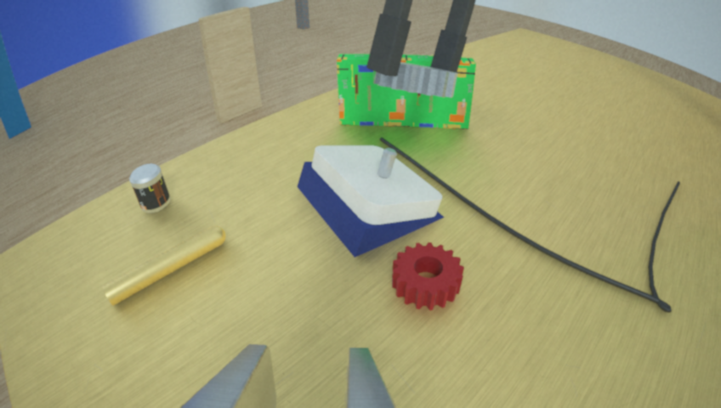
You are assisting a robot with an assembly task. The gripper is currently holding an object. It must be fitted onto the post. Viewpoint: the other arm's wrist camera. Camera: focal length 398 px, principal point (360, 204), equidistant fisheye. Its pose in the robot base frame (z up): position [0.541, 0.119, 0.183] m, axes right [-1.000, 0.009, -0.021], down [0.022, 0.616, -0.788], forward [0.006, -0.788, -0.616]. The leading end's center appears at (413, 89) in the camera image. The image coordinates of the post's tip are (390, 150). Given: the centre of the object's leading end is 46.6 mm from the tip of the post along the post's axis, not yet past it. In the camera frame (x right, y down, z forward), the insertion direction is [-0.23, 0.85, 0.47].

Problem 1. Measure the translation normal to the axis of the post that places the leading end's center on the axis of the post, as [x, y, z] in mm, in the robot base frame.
[1.8, -7.5, -0.7]

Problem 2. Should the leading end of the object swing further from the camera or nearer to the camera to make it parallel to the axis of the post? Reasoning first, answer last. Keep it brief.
If it were straight, the object would be seen about 80° from end-on
It's seen about 85° from end-on
Its back end leans 85 - 80 = 5° further from the camera, so its leading end points nearer to the camera
=> Further

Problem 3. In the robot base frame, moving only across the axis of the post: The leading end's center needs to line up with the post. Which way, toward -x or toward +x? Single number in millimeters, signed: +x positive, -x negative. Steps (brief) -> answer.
Move to the right ≈ -3.1 mm, along [-0.95, 0.22, -0.22]
Move further from the camera ≈ 7.1 mm, along [-0.17, -0.96, -0.20]
x: -3.1 × -0.95 + 7.1 × -0.17 = 1.7 mm
=> 1.7

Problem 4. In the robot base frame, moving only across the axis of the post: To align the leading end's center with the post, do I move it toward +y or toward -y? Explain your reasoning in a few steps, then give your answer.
Move to the right ≈ -3.1 mm, along [-0.95, 0.22, -0.22]
Move further from the camera ≈ 7.1 mm, along [-0.17, -0.96, -0.20]
y: -3.1 × 0.22 + 7.1 × -0.96 = -7.5 mm
=> -y

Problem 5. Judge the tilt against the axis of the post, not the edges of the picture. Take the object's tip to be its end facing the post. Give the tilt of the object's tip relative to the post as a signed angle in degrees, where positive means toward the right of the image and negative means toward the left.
+7°

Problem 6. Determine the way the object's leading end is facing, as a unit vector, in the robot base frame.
[0.16, 0.26, -0.95]

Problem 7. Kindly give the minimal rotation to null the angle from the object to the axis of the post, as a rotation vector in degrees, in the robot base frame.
[-6, -5, -2]

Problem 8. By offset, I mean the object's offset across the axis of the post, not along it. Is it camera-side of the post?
Yes.

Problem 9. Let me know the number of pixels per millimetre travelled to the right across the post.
1.5
